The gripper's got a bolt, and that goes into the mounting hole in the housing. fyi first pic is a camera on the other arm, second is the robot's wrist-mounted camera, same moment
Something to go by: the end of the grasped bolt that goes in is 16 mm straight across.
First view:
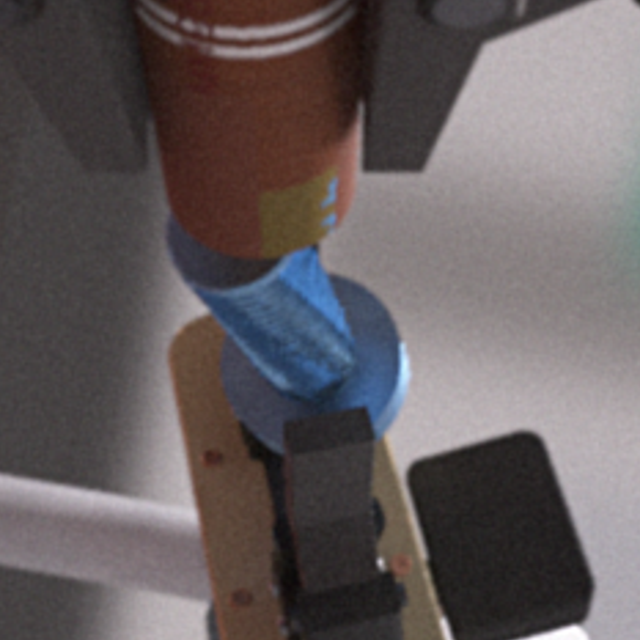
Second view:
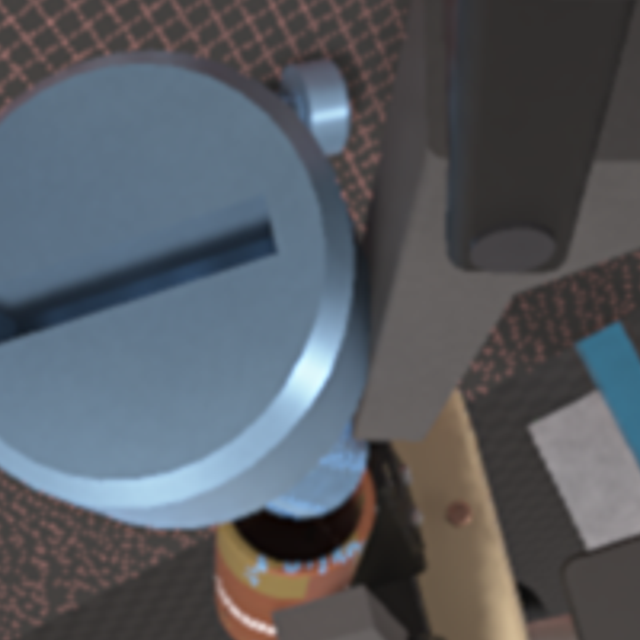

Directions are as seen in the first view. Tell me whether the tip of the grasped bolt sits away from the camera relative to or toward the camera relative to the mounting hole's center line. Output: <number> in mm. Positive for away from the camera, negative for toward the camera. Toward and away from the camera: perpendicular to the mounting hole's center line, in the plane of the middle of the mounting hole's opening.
-1

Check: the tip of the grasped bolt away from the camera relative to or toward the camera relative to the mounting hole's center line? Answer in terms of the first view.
toward

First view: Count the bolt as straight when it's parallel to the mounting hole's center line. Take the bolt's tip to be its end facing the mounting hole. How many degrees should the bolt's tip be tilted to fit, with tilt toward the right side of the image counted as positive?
10°

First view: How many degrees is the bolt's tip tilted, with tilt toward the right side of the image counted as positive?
-10°

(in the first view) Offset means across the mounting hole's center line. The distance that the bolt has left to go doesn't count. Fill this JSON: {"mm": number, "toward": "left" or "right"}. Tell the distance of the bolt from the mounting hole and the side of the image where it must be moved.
{"mm": 4, "toward": "right"}

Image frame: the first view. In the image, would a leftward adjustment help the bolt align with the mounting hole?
No

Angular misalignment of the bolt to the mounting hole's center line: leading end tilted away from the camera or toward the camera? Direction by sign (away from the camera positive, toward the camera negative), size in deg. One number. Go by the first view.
-15

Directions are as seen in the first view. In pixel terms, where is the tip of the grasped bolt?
(230, 227)

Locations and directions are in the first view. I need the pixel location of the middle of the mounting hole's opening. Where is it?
(260, 183)

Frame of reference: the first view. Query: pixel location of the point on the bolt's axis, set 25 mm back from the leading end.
(272, 296)

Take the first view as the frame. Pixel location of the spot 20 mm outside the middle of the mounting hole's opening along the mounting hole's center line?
(266, 289)

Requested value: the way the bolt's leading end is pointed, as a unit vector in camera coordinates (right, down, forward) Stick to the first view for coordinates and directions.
[-0.15, -0.20, -0.97]

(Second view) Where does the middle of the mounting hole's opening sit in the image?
(295, 498)

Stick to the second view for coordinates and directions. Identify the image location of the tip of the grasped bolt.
(304, 454)

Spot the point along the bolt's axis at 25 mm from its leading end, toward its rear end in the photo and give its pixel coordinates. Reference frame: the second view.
(264, 415)

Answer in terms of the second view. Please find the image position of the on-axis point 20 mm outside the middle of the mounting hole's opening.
(305, 437)

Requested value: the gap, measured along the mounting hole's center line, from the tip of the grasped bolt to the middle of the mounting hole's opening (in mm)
5

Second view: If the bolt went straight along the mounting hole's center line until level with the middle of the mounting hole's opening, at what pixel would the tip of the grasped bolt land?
(301, 470)

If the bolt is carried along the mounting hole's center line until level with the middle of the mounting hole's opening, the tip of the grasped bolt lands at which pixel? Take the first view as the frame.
(227, 195)

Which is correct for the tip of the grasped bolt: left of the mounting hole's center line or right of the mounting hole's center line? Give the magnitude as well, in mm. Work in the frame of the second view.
0 mm

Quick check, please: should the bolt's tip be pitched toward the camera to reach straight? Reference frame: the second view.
Yes

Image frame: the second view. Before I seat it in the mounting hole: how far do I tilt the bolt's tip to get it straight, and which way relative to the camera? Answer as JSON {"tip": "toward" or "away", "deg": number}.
{"tip": "toward", "deg": 15}
